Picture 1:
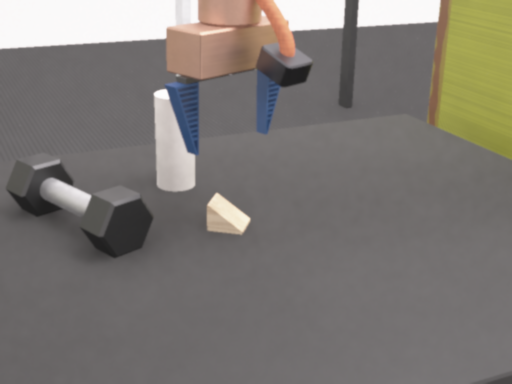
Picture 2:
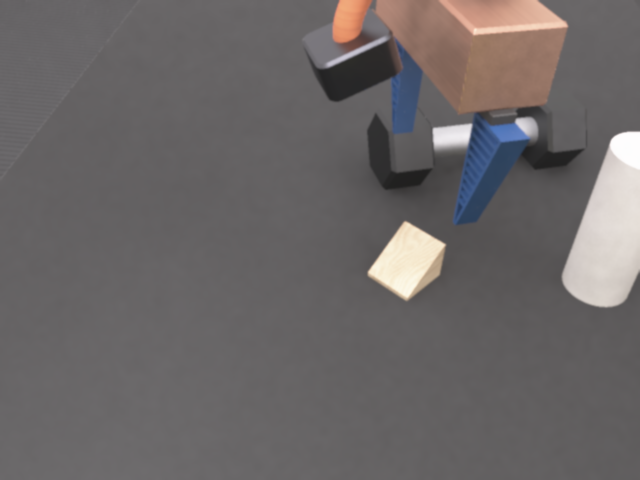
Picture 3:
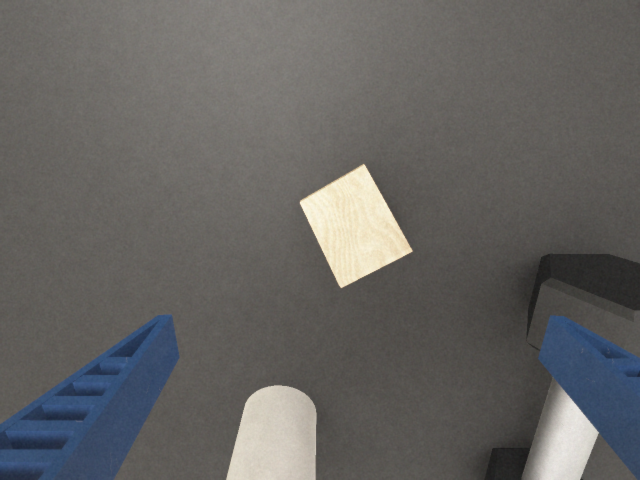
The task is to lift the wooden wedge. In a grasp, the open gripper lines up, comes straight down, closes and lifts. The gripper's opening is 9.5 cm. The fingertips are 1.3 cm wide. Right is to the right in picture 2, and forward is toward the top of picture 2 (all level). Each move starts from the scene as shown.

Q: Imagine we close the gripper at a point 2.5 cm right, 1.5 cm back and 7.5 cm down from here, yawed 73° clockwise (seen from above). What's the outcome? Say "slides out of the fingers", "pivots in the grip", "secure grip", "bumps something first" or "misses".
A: misses

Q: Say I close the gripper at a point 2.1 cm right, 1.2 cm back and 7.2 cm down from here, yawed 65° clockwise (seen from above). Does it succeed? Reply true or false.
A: false
